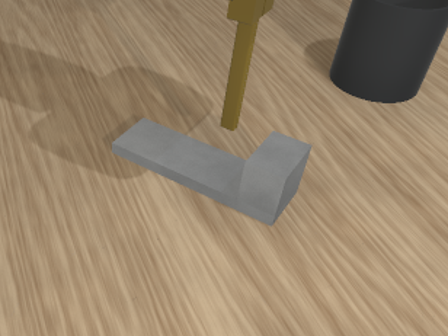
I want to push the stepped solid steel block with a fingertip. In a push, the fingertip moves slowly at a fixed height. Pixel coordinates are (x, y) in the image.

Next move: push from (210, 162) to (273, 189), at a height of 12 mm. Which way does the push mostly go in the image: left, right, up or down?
right

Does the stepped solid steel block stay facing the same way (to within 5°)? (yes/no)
yes
